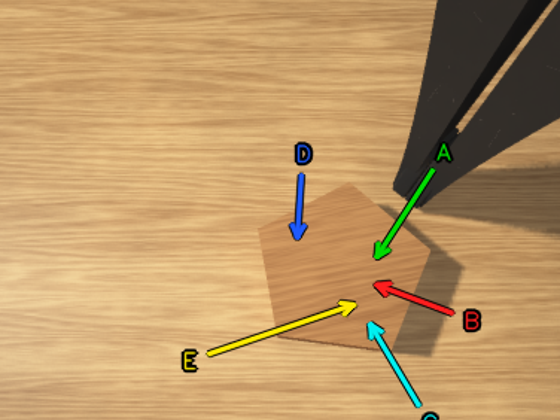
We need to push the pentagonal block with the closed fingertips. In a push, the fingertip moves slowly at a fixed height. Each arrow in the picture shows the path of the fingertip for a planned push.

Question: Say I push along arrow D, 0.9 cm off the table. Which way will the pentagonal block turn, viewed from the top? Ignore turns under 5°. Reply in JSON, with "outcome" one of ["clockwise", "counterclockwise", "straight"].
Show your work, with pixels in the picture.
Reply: The push goes from (301, 175) to (297, 237).
In the picture, it goes mostly down.
The center of mass is at (337, 272).
The push's line passes left of the center of mass.
Pushing down, left of the center of mass, turns it counterclockwise.
Answer: {"outcome": "counterclockwise"}
